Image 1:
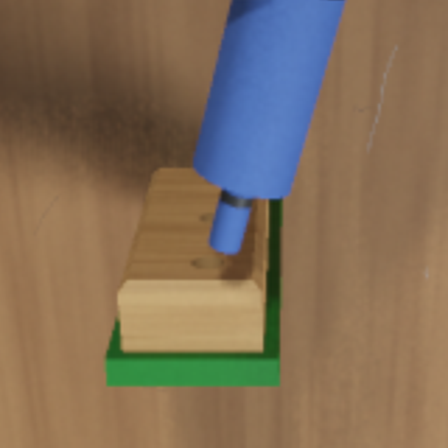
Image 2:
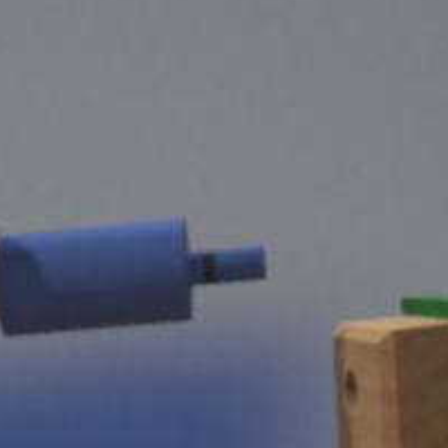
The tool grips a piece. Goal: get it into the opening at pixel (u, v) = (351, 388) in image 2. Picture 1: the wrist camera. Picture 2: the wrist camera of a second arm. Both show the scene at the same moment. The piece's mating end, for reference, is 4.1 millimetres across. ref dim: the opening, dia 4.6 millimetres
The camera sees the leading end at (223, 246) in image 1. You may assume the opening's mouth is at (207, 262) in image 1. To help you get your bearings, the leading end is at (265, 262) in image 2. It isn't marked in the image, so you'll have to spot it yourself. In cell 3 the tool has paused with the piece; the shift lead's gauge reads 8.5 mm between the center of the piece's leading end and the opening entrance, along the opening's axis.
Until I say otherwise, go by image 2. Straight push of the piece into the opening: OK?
No. Tilt the piece's tail end 15.9 degrees toward the camera, pivoting on its leading end. Shift the piece 16 mm down in the image and 2 mm toward the camera. Then slide it straight in.
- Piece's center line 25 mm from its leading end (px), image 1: (276, 43)
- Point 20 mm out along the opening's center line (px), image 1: (201, 117)
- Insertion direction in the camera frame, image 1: [0.00, 0.82, 0.57]
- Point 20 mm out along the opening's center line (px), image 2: (187, 405)
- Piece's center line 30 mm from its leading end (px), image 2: (16, 285)
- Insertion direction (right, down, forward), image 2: [0.99, -0.11, 0.11]
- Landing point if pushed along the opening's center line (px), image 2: (335, 255)
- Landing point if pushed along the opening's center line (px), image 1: (225, 309)
